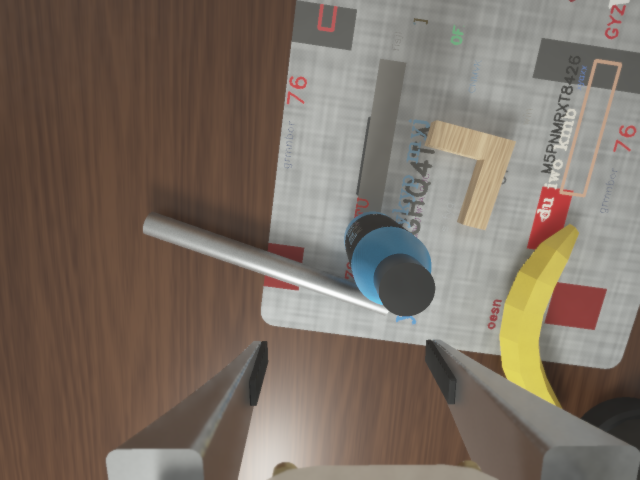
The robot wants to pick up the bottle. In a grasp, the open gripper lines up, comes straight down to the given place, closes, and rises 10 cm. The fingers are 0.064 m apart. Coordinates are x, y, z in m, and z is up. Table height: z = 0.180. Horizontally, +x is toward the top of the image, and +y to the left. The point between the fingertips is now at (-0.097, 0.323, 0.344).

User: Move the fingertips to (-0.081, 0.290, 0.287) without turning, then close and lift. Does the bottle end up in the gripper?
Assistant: Yes.

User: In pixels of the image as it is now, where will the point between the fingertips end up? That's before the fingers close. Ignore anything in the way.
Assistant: (399, 274)

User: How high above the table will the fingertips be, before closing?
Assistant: 0.107 m

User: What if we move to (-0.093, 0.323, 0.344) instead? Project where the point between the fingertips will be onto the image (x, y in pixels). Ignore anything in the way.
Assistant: (346, 343)

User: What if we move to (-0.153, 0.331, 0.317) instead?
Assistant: (324, 427)

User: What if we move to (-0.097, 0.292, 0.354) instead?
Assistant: (428, 363)

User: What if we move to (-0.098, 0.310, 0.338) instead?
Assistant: (375, 346)
